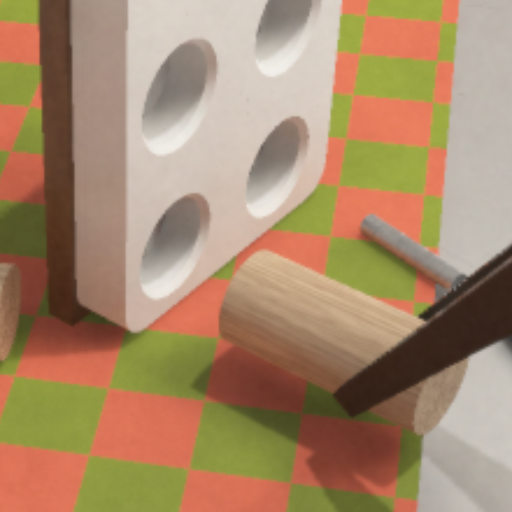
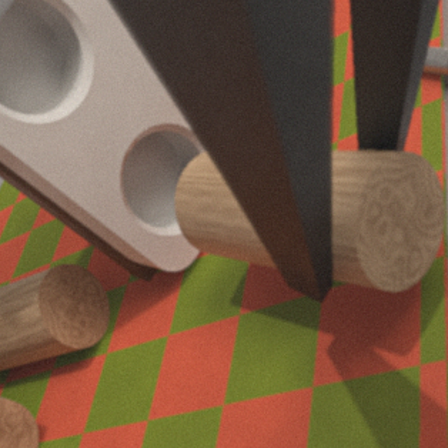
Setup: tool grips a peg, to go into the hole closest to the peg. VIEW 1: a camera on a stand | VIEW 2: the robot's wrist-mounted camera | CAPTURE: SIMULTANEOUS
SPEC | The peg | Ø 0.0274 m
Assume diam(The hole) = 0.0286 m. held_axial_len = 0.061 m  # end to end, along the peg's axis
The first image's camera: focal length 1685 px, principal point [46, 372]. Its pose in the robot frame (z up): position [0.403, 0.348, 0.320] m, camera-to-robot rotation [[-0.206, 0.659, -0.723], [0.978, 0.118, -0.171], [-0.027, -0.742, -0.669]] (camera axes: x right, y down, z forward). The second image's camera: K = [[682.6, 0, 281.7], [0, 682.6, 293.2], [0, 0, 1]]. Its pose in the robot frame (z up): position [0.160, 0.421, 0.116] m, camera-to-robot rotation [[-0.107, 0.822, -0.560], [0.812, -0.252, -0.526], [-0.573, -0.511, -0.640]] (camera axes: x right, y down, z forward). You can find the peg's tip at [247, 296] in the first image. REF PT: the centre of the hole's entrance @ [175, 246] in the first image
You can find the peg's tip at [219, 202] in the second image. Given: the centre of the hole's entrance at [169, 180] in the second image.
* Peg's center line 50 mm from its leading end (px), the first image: [405, 370]
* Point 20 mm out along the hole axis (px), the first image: [232, 274]
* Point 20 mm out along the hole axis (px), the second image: [209, 184]
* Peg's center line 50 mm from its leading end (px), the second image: [362, 218]
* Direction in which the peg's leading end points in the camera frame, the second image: [-0.66, -0.16, 0.73]
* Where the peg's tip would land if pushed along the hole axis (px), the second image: [160, 194]
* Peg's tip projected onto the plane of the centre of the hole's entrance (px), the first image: [164, 255]

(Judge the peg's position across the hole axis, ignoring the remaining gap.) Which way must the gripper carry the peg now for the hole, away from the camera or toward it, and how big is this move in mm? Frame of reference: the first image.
Away from the camera, 4 mm.

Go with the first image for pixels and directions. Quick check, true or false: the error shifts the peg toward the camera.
True
